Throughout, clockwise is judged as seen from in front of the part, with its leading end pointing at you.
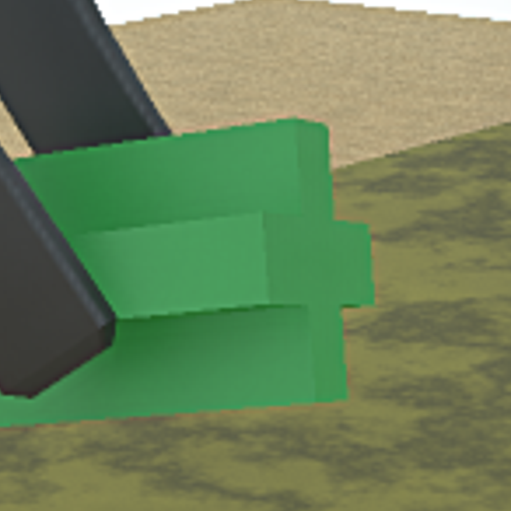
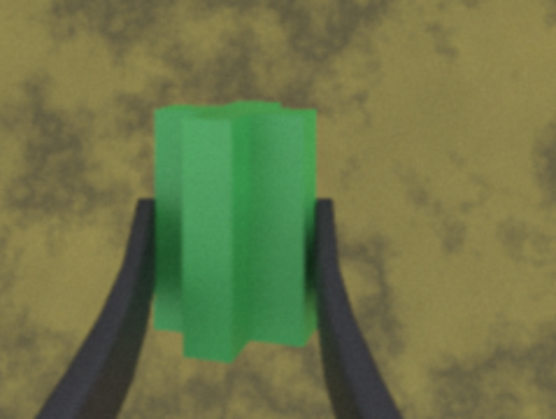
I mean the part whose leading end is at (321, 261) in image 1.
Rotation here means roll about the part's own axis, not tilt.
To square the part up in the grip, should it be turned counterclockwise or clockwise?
counterclockwise
